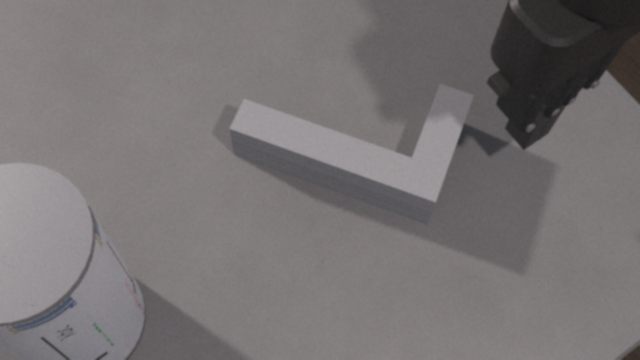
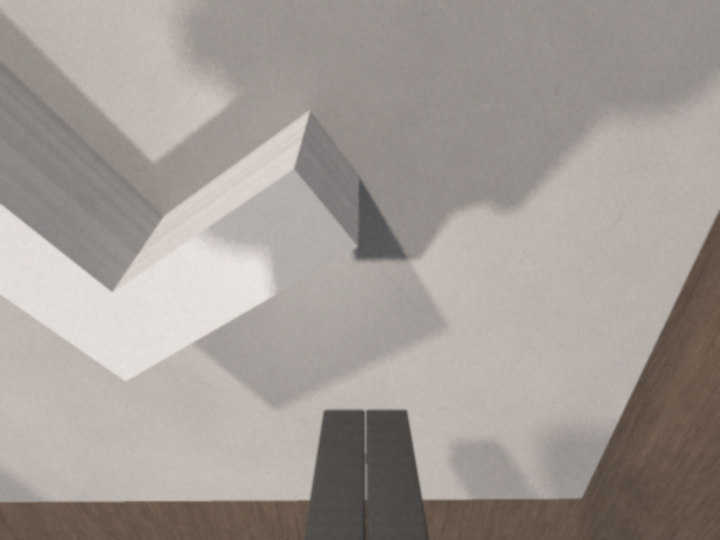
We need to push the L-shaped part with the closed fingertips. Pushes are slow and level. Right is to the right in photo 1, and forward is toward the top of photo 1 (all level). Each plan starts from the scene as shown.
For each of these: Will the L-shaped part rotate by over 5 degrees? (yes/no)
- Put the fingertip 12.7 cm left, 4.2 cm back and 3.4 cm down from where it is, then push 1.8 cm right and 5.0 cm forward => yes
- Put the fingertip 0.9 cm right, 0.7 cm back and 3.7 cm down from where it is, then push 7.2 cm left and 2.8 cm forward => yes
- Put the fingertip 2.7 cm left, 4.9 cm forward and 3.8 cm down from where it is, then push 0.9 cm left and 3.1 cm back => yes
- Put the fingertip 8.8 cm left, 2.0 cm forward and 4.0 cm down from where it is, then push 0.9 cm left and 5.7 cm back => yes
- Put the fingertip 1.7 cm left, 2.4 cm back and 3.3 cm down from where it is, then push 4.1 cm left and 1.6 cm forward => no
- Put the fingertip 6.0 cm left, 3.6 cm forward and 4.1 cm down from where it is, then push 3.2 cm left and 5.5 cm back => no
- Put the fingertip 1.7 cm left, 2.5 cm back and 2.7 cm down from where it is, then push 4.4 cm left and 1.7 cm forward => no
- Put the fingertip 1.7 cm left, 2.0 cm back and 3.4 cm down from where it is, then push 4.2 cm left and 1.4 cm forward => no
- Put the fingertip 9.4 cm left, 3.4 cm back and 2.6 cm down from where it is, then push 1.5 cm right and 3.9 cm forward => no
